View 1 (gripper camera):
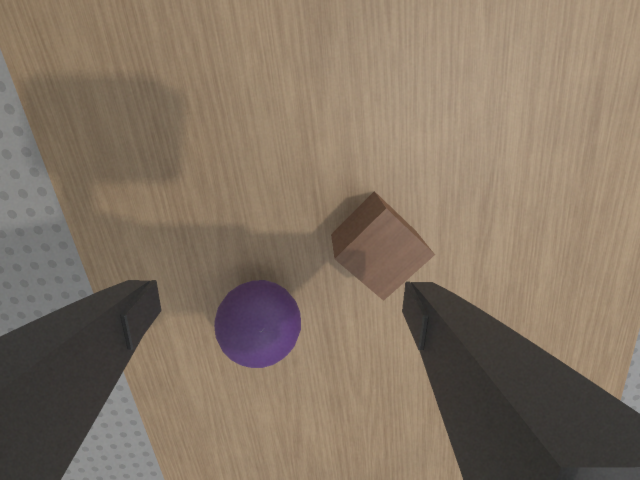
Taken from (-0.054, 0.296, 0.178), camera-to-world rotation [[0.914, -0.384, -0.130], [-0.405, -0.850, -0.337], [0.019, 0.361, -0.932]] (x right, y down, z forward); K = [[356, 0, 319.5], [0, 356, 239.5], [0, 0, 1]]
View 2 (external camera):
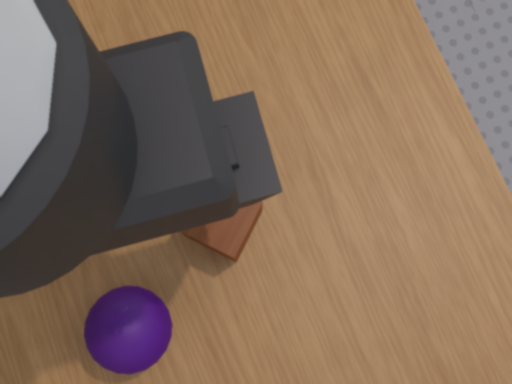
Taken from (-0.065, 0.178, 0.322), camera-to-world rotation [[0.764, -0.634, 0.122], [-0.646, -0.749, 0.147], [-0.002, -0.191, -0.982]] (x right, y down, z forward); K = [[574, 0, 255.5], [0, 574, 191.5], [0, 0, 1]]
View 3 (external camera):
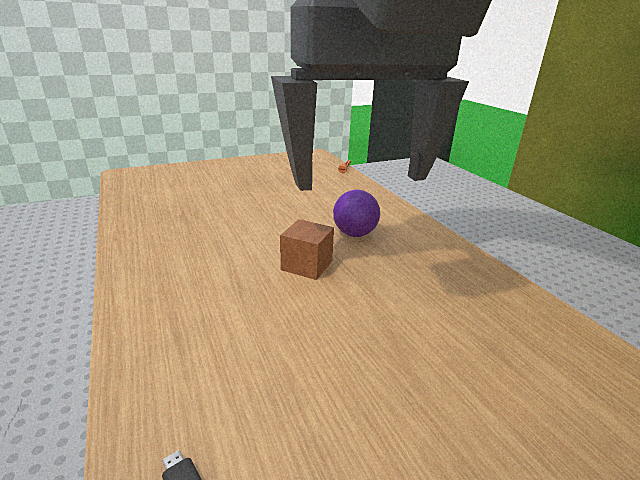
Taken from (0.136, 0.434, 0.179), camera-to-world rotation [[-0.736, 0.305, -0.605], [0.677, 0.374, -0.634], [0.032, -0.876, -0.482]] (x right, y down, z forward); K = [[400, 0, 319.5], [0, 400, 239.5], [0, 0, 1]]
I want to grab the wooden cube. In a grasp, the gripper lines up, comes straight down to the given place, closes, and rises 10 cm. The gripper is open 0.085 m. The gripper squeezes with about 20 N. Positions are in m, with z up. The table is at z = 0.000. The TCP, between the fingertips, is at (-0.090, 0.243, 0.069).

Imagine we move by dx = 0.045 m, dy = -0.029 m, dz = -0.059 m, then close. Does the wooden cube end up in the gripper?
Yes.

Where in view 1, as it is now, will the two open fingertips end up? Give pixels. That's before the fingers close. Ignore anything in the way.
(312, 251) and (476, 252)

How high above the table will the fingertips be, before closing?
0.010 m

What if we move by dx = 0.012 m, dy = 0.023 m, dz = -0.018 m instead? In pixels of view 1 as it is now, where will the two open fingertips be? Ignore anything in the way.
(171, 208) and (401, 211)

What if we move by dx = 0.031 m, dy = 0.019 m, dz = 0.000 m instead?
(209, 211) and (474, 214)
